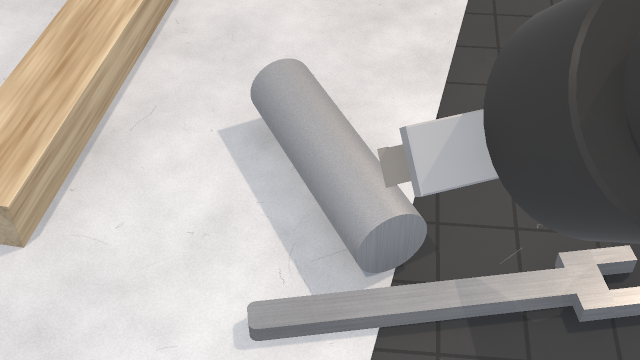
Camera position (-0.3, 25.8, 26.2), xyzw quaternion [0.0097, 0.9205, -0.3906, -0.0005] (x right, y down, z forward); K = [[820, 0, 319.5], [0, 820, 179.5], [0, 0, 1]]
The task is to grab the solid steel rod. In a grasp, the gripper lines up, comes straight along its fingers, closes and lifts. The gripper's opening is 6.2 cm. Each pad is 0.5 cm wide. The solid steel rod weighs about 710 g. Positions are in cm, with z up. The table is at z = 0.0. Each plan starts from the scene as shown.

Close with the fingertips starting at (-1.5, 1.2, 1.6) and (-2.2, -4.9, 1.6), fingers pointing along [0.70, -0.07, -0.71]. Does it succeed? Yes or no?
No

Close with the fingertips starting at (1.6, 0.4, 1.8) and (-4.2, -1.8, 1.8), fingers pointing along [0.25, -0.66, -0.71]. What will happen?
It's held firmly, and lifts cleanly.

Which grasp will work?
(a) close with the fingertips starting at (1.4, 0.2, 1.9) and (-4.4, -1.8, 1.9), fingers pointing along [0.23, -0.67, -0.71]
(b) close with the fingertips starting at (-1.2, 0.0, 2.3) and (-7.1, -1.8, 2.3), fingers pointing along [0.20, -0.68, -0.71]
(a)
